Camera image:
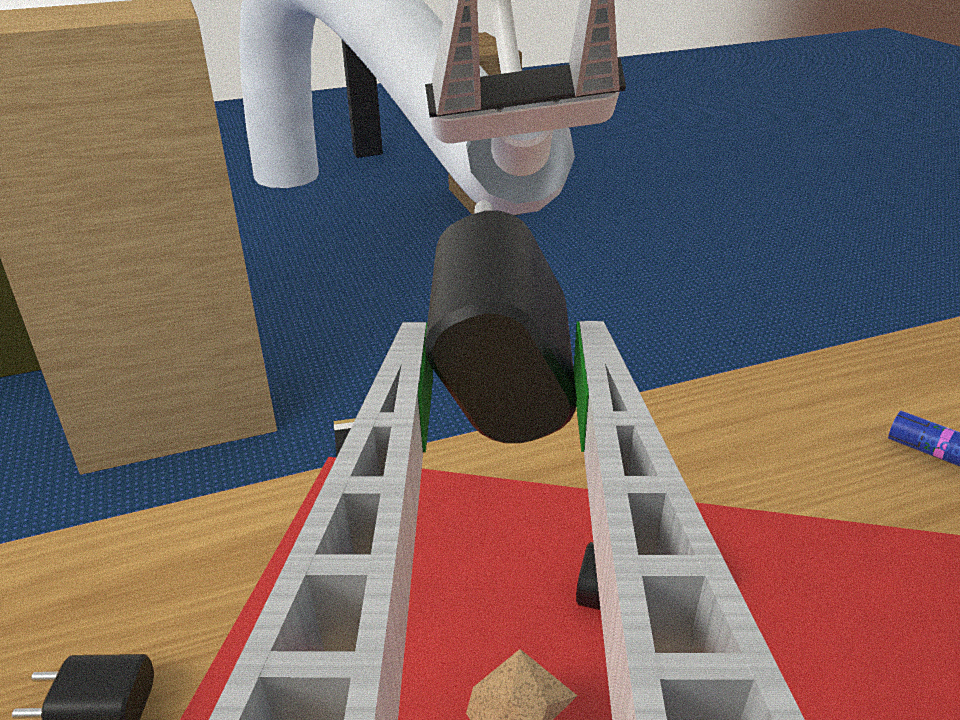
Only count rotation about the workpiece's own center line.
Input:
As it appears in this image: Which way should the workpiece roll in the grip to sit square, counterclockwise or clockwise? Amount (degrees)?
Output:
26° clockwise
